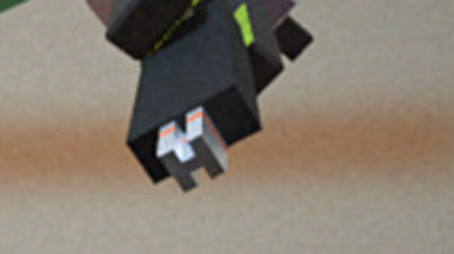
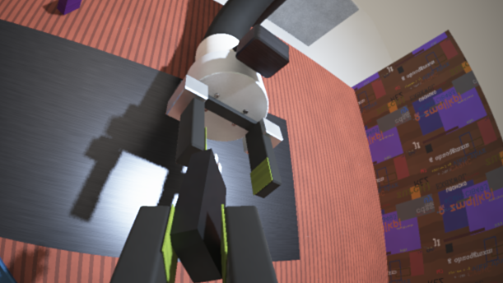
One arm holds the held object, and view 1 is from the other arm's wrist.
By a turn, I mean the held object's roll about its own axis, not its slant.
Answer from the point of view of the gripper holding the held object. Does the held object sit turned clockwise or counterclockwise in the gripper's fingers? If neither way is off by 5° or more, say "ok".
Counterclockwise

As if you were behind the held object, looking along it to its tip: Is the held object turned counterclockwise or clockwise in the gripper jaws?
Counterclockwise

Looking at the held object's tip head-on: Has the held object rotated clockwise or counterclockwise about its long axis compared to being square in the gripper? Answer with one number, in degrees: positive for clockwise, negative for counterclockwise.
19
